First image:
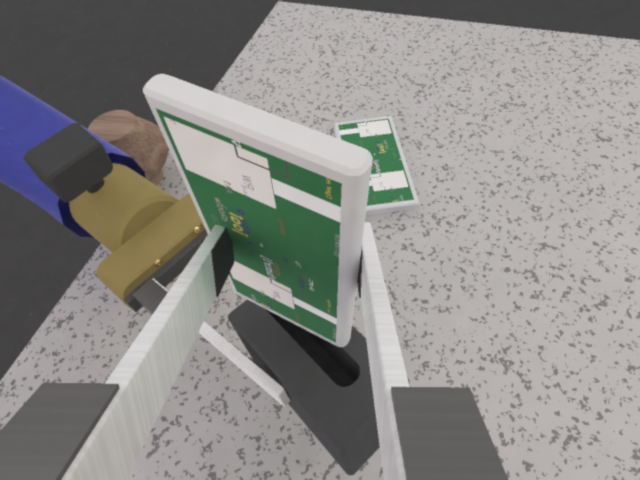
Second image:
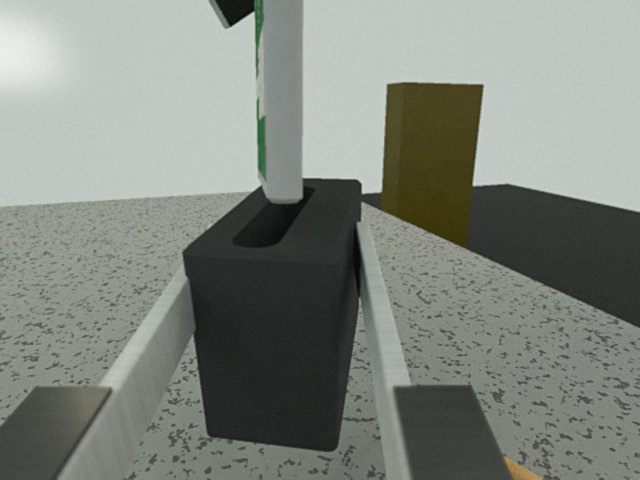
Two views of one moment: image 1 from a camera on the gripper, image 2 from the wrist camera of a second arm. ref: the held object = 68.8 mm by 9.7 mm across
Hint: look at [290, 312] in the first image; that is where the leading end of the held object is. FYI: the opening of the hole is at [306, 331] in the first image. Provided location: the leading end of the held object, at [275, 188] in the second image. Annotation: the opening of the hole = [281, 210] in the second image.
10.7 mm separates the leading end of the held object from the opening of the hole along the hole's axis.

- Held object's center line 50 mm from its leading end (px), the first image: [280, 267]
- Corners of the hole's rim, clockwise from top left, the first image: [254, 298], [275, 281], [365, 371], [343, 392]
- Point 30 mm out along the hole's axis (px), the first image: [297, 304]
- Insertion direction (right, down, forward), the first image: [0.11, 0.61, 0.79]
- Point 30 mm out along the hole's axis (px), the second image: [277, 127]
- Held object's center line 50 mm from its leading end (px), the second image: [274, 29]
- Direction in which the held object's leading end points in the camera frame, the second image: [-0.01, 0.97, 0.23]
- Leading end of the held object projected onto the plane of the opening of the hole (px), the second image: [277, 218]
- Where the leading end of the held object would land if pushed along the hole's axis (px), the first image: [293, 321]
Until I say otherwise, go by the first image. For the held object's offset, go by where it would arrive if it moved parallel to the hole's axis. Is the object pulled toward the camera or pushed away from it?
pushed
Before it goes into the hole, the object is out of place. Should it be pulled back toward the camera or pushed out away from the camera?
Pulled back
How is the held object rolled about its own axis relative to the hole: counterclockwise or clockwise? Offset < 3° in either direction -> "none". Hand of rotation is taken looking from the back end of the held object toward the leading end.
Counterclockwise
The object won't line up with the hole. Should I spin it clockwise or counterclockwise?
Spin it 19.5° clockwise.
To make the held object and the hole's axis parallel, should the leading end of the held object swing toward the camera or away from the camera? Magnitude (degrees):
Toward, 7.2°
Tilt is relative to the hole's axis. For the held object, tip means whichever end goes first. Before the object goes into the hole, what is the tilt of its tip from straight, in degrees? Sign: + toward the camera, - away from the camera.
-7.2°
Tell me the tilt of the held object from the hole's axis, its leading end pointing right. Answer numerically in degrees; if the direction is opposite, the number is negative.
-3.0
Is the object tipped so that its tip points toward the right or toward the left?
Its tip points toward the left.
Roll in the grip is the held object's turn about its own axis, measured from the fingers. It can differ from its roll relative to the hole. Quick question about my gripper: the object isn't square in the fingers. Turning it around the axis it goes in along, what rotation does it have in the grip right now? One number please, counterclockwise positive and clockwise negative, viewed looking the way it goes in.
-27.6°
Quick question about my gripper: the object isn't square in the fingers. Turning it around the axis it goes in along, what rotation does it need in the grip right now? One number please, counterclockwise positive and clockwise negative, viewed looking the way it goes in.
27.6°
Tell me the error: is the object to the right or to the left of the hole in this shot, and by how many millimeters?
To the left, 5 millimeters
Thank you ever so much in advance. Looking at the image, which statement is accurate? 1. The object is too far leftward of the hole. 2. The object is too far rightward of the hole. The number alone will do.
1
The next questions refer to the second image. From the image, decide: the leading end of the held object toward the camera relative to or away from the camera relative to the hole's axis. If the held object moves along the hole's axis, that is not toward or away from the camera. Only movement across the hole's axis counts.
Toward
